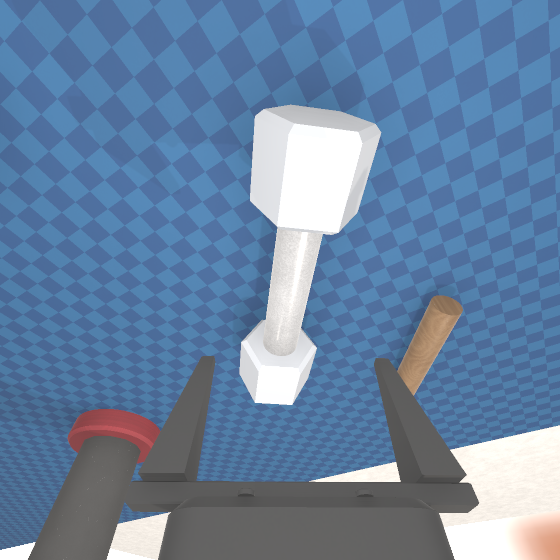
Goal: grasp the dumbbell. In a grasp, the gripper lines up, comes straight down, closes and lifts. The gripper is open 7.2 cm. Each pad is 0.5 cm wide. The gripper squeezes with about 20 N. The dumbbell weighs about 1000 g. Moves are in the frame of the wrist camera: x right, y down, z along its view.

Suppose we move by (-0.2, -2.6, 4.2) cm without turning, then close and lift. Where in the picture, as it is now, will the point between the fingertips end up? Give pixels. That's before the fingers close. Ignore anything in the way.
(289, 297)

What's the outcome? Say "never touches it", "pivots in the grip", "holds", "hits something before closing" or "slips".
slips

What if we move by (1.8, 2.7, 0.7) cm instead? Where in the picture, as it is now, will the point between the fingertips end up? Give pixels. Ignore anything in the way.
(333, 412)

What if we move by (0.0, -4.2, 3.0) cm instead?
(292, 268)

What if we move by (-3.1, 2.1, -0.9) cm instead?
(222, 416)

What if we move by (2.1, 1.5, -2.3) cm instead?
(355, 416)

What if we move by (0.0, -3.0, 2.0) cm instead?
(293, 291)

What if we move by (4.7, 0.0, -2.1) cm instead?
(421, 374)

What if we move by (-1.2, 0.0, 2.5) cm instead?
(270, 347)

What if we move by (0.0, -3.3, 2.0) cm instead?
(293, 286)
